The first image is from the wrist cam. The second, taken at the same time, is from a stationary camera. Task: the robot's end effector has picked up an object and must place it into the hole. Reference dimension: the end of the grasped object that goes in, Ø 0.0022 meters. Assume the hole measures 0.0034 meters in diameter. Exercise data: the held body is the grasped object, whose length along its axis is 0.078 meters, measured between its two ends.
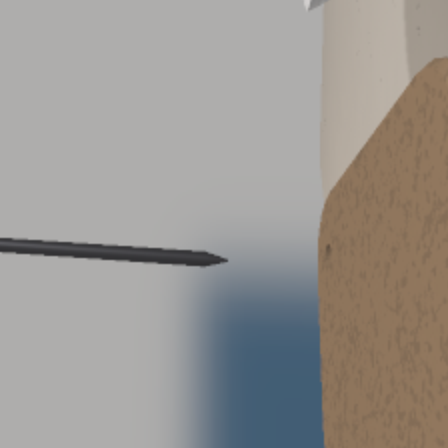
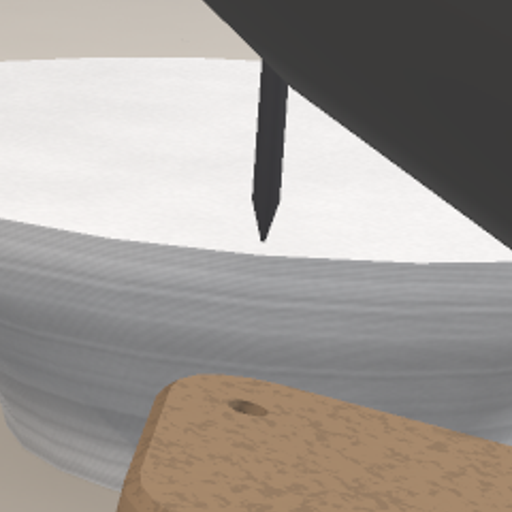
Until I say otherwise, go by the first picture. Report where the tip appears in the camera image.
(228, 260)
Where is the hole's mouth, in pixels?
(328, 256)
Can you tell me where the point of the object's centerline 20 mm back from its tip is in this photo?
(90, 251)
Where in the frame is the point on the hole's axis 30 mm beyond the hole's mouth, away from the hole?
(114, 240)
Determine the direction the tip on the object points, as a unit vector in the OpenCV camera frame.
[0.98, 0.03, -0.22]
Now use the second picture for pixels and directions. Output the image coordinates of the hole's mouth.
(247, 407)
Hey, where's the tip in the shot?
(263, 241)
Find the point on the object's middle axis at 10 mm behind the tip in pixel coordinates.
(272, 114)
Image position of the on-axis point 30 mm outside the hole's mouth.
(343, 44)
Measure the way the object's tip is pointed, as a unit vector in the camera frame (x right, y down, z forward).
[-0.06, 0.98, 0.16]
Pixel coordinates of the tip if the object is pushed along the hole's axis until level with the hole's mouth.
(220, 404)
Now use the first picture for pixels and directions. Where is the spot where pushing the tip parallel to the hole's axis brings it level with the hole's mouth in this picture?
(324, 267)
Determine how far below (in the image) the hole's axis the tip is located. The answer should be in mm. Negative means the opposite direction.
1.6
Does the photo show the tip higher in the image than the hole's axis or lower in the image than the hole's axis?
Lower
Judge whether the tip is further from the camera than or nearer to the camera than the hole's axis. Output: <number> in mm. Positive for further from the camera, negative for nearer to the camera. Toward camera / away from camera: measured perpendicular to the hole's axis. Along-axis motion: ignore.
1.7
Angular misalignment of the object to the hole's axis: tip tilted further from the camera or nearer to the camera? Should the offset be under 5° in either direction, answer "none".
Nearer
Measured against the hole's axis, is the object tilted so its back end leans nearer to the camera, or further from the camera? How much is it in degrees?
11° further
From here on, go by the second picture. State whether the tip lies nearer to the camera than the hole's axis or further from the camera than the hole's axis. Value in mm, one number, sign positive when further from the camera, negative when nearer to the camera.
-1.1
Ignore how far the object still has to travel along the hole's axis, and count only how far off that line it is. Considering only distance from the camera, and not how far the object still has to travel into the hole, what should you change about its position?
Move it farther from the camera
